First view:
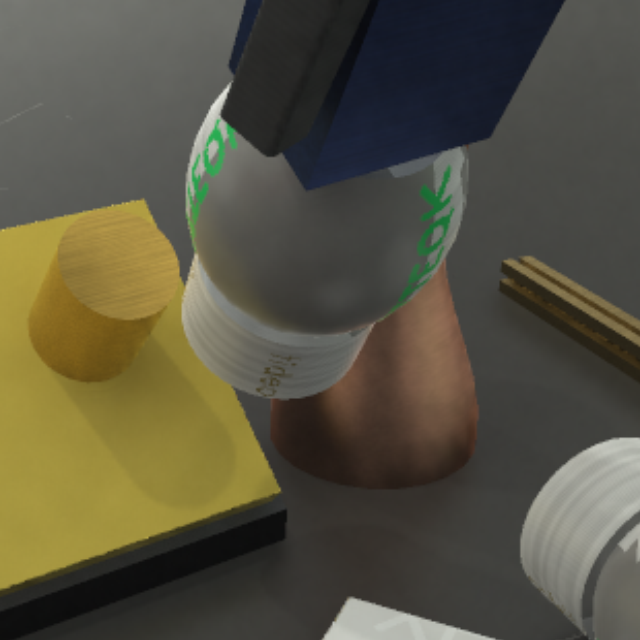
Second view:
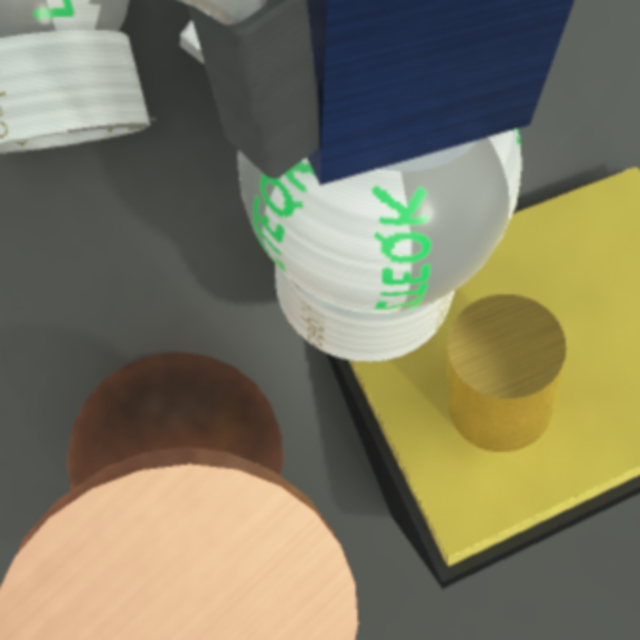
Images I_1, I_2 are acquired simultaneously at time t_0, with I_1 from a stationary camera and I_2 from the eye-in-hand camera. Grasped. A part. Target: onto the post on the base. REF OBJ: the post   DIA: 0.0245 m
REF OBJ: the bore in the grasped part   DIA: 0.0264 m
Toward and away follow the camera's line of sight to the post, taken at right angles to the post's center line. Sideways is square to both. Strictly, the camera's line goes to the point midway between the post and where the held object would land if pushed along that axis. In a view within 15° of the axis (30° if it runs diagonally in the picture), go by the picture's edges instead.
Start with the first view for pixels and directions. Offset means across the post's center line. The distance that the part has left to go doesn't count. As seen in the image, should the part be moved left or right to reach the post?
Left

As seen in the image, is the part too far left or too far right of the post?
Too far right

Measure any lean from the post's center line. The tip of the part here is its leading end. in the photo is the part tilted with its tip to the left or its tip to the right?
right

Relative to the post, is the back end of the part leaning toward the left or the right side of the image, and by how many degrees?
Toward the left side, 9 degrees

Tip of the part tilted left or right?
Right
